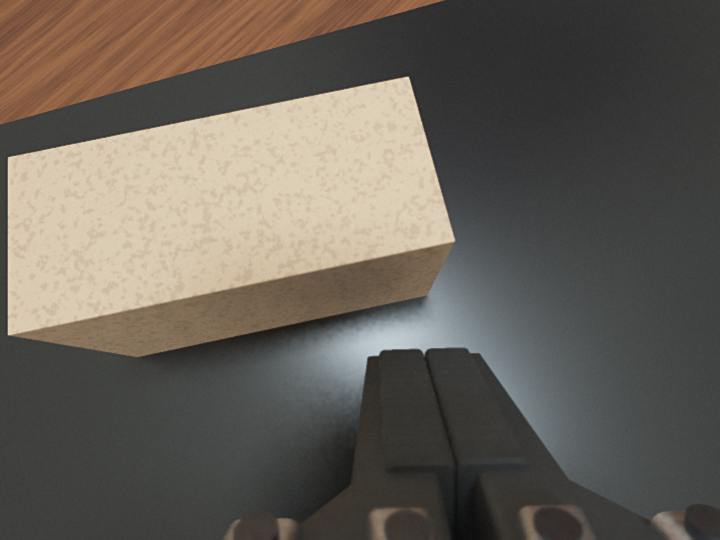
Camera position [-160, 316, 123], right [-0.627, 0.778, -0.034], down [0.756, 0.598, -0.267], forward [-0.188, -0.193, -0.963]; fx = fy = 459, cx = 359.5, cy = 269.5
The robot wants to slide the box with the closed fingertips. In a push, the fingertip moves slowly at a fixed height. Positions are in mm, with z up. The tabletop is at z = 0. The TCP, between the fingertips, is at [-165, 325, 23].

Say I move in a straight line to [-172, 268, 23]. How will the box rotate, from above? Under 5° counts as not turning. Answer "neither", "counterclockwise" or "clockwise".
counterclockwise

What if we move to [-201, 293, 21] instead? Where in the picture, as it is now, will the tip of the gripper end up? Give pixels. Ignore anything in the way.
[406, 196]
